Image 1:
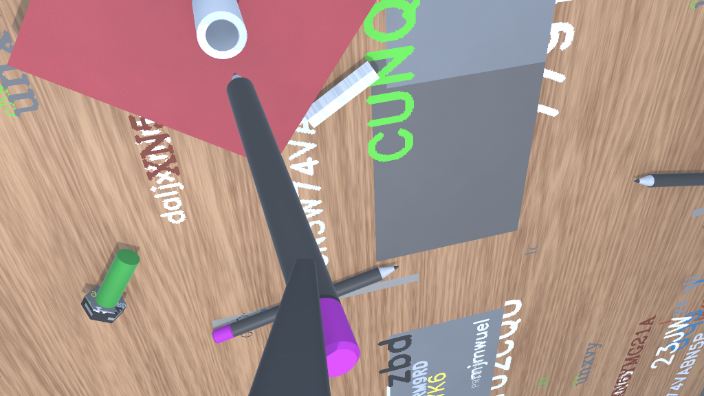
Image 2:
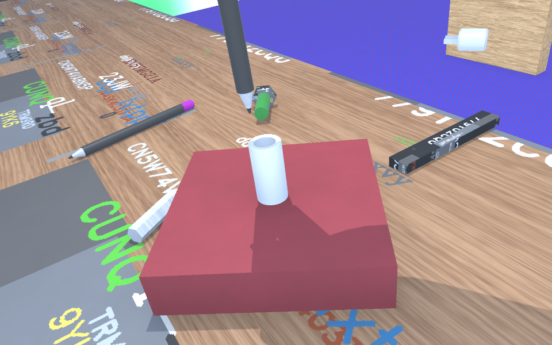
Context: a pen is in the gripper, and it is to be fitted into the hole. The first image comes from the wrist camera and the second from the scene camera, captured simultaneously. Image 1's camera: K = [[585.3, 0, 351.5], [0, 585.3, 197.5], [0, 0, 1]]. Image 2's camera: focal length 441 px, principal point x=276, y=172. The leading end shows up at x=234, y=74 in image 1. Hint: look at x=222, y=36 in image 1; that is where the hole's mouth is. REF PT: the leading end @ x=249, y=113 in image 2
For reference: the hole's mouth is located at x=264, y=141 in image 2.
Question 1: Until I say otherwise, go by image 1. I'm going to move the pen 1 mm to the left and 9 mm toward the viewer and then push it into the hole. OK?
No. Swing the pen's tail end 2.2 degrees to the left, pivoting on its leading end. Then make that move, and push it straight in.
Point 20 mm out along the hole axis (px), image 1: x=227, y=56
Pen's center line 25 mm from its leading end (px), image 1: x=245, y=104
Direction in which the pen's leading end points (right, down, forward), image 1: [-0.30, -0.56, 0.77]
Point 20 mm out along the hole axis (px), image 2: x=259, y=108
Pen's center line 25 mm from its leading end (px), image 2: x=241, y=70
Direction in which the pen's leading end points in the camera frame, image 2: [0.14, 0.82, 0.55]
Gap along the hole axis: 15 mm
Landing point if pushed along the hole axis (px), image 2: x=253, y=137
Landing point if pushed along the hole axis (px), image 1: x=230, y=58
